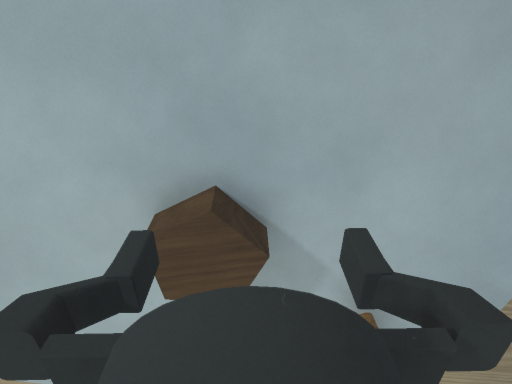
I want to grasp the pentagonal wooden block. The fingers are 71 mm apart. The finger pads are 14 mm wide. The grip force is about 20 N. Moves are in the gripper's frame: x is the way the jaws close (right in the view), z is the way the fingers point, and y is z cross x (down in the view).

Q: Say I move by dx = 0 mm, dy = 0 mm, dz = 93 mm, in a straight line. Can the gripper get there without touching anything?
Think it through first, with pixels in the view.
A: Path of the gripper's tip: (249, 246) to (249, 155)
Height above the table: 65 mm to -28 mm
After 66 mm, a finger hits the table at (183, 161).
Answer: No.

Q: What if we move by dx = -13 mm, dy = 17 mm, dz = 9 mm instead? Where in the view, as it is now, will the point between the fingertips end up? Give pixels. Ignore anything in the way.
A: (219, 265)

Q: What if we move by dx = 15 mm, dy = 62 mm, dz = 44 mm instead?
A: (275, 279)

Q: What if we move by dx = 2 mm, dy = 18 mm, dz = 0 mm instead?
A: (255, 280)

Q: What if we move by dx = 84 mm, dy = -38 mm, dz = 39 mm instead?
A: (439, 121)
